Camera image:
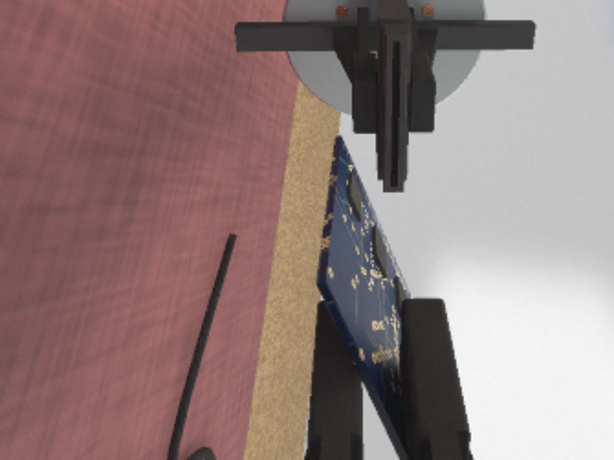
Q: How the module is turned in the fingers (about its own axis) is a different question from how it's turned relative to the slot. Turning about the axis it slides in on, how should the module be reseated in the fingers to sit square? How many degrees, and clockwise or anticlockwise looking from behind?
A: 21 degrees clockwise
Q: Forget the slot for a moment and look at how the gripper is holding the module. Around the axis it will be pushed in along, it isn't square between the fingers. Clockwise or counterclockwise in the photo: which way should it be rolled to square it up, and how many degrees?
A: clockwise, 21 degrees
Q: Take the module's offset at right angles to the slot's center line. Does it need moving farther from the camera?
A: No.
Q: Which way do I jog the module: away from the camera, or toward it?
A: toward
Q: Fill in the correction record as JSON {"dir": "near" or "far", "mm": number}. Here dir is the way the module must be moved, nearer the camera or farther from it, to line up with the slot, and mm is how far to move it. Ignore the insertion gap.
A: {"dir": "near", "mm": 15.0}
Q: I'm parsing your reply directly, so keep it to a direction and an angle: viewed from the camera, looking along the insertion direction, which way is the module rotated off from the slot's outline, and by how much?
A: counterclockwise 22°
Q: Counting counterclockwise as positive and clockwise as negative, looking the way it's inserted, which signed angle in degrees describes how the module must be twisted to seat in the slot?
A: -22°
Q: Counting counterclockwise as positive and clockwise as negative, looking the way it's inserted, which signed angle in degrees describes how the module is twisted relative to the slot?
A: 22°
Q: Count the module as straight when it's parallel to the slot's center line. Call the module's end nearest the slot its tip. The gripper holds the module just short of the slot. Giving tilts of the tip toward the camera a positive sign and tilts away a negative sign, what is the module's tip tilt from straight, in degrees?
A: -9°
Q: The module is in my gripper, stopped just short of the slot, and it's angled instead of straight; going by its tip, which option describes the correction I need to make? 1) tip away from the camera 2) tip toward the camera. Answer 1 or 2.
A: 2
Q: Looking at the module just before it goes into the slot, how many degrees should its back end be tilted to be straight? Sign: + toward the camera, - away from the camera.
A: -9°
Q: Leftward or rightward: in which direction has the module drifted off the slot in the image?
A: Leftward
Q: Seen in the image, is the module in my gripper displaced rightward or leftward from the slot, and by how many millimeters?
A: Leftward, 7.6 mm
